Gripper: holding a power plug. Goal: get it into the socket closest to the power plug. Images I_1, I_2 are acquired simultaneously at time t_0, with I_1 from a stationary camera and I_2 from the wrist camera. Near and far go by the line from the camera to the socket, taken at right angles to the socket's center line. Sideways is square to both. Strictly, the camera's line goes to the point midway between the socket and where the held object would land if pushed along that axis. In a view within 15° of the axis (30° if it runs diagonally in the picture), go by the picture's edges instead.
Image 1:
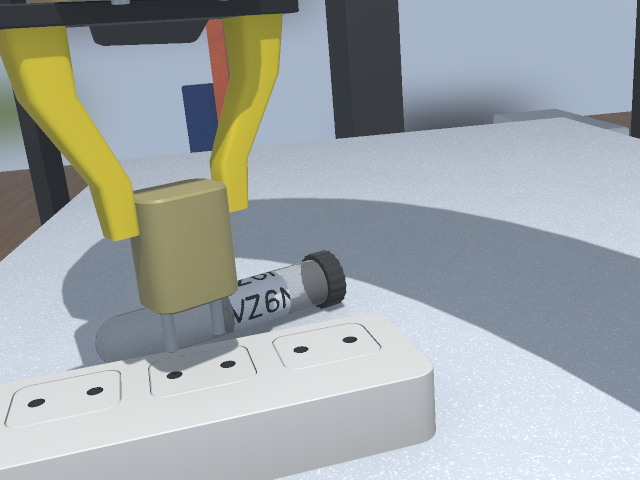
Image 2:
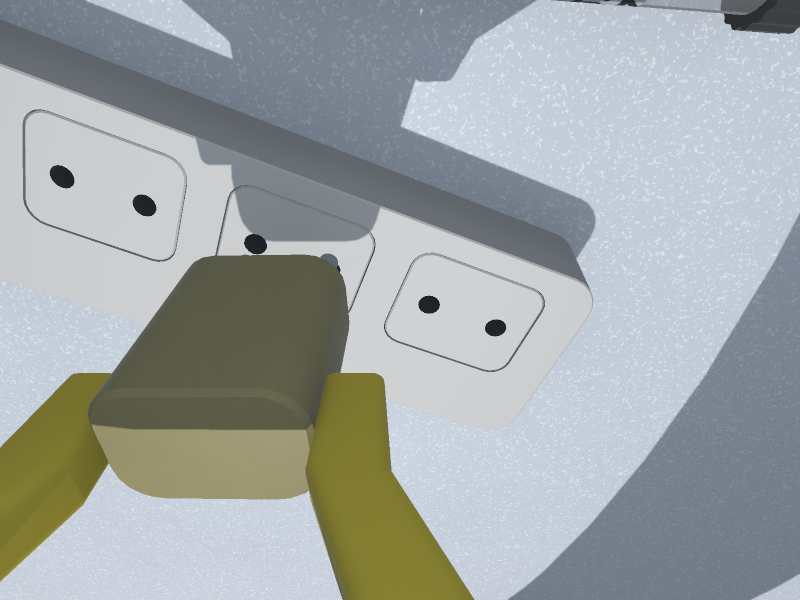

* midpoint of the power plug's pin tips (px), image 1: (196, 342)
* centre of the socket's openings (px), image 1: (201, 369)
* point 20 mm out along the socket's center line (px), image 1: (193, 317)
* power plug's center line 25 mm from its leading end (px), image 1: (187, 276)
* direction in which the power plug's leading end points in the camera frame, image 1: [0.07, 0.95, 0.29]
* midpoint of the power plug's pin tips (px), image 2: (288, 261)
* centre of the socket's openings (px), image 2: (292, 257)
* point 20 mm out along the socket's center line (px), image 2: (273, 301)
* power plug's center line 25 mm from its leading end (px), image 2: (260, 324)
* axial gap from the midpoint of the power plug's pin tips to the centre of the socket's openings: 9.0 mm
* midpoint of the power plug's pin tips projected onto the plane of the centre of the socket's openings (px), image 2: (296, 243)
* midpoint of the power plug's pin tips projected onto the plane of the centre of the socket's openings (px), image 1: (199, 364)
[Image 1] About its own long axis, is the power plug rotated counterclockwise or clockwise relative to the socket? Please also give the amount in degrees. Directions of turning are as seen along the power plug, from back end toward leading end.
counterclockwise, 23 deg
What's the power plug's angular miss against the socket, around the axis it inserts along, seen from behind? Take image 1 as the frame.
23 degrees counterclockwise
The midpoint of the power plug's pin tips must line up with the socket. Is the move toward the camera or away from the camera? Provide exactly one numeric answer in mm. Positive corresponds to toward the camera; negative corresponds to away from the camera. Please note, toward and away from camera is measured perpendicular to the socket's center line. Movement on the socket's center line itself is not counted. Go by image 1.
4.1
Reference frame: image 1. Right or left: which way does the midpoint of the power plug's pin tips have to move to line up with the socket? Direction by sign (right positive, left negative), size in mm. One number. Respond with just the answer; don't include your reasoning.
0.4
